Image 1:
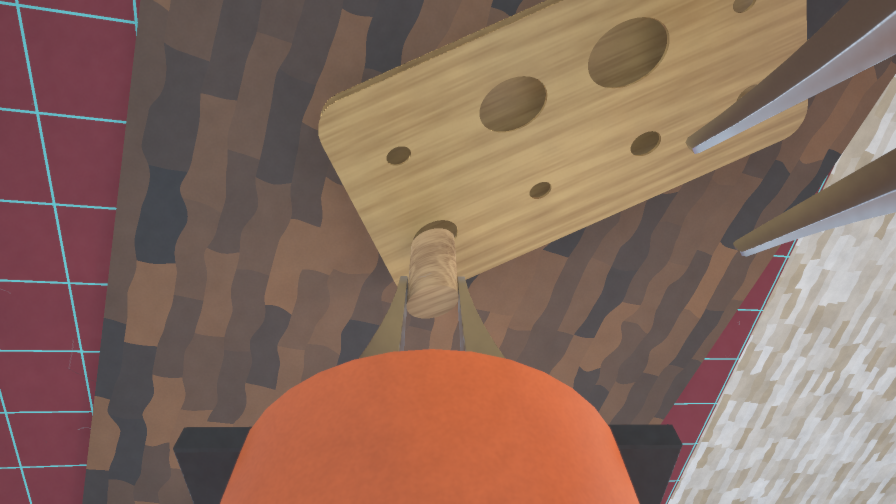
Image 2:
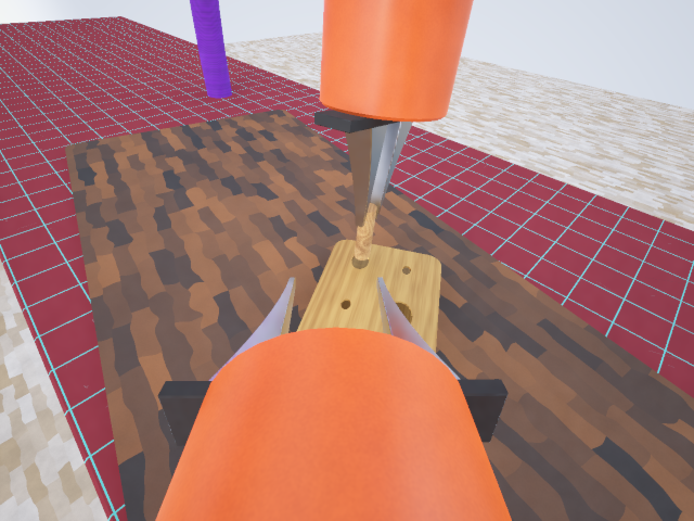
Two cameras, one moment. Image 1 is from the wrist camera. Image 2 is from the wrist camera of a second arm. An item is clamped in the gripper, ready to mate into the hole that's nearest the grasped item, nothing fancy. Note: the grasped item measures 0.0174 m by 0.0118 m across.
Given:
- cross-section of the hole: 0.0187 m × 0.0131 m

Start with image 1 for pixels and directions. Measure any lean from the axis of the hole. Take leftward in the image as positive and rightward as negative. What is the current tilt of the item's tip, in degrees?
-10°
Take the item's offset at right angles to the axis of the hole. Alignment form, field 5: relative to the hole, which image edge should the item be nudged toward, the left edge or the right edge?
Right edge
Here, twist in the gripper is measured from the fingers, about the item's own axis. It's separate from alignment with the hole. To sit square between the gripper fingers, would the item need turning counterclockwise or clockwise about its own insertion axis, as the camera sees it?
Clockwise
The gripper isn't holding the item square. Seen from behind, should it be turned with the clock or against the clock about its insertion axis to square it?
It should be turned with the clock.
